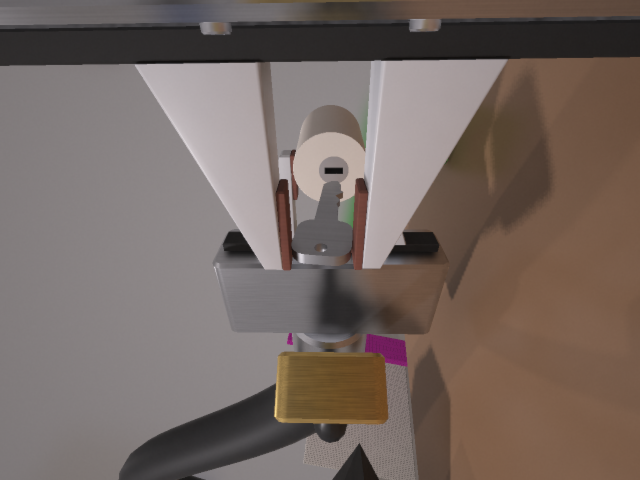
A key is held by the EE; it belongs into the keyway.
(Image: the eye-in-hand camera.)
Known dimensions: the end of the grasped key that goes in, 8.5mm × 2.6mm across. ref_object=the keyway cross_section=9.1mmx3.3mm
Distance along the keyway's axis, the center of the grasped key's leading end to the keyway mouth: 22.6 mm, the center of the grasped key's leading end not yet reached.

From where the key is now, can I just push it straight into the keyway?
Not yet. Tilt the key's tail end 6° to the right, pivoting on its leading end. Move the key 4 mm further from the camera. Then push it straight in.

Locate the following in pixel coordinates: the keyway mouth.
(333, 170)

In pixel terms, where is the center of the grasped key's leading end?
(334, 183)

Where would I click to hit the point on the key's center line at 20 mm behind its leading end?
(329, 209)

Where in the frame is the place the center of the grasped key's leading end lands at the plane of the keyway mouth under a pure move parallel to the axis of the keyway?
(333, 162)

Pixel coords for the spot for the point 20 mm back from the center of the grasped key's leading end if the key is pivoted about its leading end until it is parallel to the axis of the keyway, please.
(335, 209)

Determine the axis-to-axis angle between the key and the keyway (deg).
6
